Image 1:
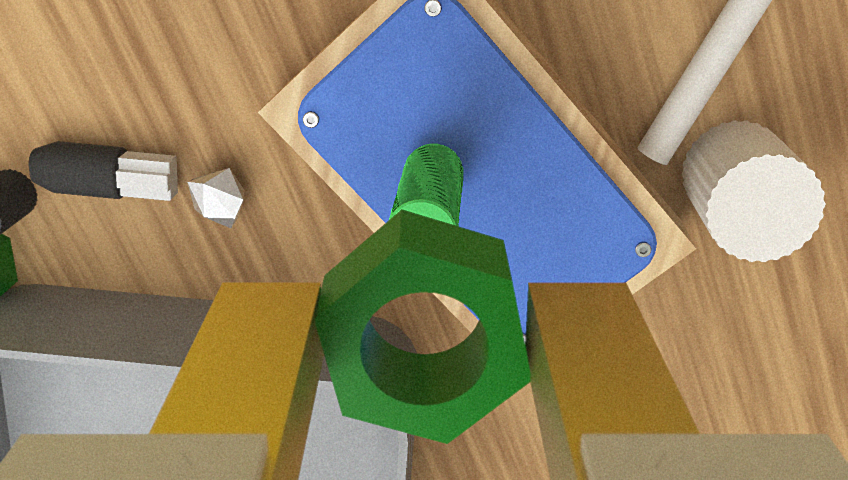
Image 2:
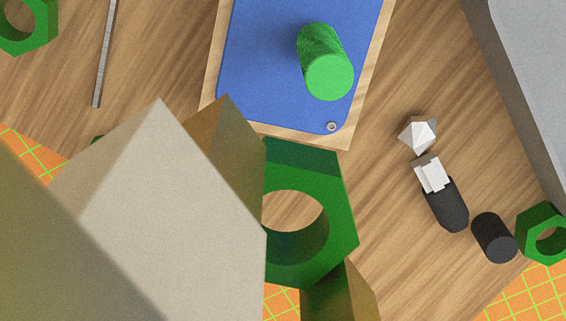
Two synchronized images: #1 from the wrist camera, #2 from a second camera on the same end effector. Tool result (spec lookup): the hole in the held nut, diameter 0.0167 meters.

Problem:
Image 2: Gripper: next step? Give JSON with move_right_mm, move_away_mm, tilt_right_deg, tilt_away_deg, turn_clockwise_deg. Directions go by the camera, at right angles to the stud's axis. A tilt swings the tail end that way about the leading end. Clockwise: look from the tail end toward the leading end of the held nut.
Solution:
{"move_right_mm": 17.2, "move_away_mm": -1.0, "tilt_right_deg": 2, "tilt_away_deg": 4, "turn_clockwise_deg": 0}
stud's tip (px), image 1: (421, 233)
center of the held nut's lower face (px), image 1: (424, 303)
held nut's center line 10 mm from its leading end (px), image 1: (424, 337)
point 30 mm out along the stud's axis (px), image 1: (409, 293)
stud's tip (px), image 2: (329, 78)
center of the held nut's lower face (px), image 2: (286, 197)
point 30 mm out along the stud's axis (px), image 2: (342, 113)
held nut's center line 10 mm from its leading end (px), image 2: (286, 219)
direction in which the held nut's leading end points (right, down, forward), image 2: [0.00, -0.39, 0.92]
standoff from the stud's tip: 66.0 mm
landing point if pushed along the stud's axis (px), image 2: (276, 93)
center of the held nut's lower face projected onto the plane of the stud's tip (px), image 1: (447, 162)
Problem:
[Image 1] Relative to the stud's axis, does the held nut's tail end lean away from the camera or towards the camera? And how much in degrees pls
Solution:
towards, 0.8 degrees
